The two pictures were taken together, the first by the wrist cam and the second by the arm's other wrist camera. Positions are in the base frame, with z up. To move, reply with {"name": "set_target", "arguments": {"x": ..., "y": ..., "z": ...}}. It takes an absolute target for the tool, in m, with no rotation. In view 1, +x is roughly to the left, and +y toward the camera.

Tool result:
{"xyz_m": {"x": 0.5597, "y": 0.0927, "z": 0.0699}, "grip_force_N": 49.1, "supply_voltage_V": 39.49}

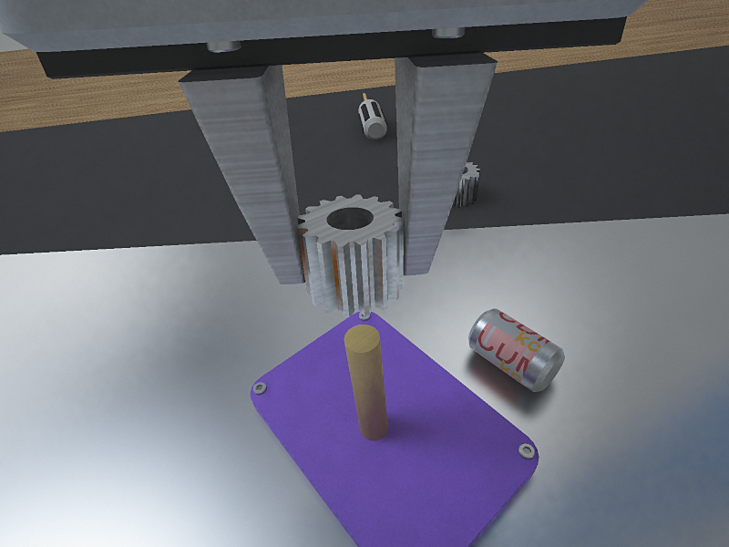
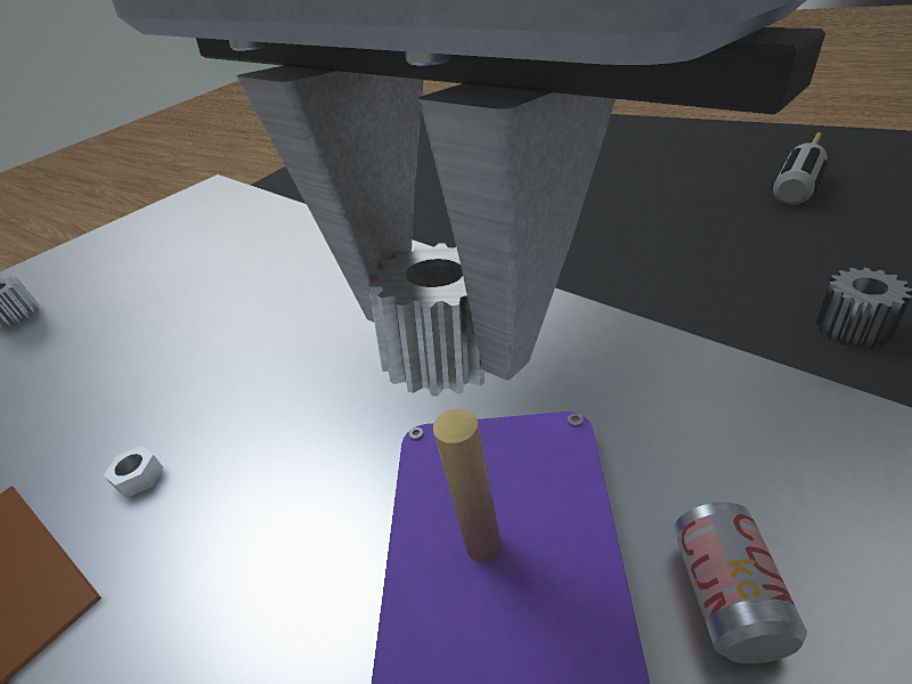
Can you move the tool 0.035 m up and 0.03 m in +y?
{"name": "set_target", "arguments": {"x": 0.5597, "y": 0.1227, "z": 0.1049}}
